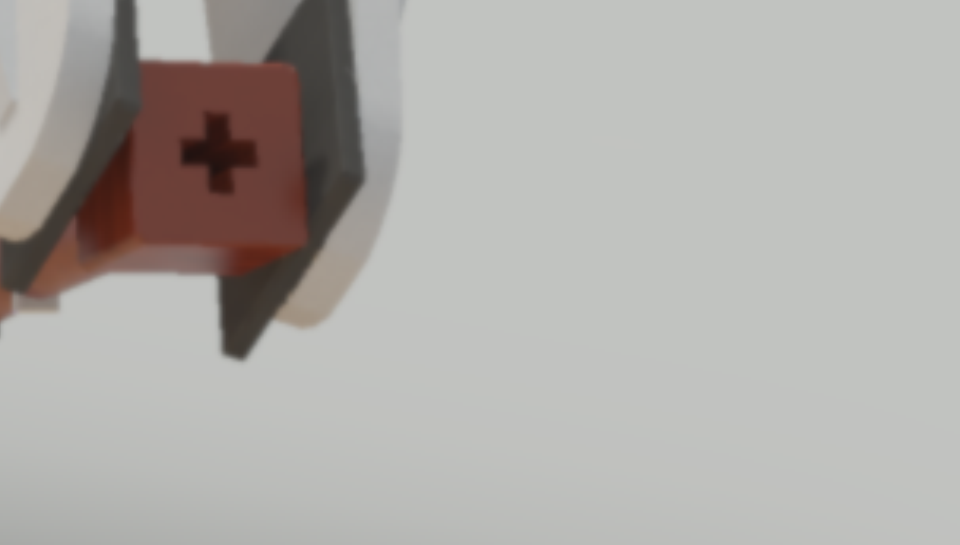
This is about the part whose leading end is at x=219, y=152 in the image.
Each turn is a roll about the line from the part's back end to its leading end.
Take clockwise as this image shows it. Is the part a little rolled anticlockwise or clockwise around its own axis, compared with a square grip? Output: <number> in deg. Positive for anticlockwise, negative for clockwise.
16
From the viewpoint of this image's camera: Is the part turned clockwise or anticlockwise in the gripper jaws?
Anticlockwise
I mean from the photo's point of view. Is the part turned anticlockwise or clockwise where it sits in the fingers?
Anticlockwise
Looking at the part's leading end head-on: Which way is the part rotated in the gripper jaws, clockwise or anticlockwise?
Anticlockwise
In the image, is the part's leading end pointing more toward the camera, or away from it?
Toward
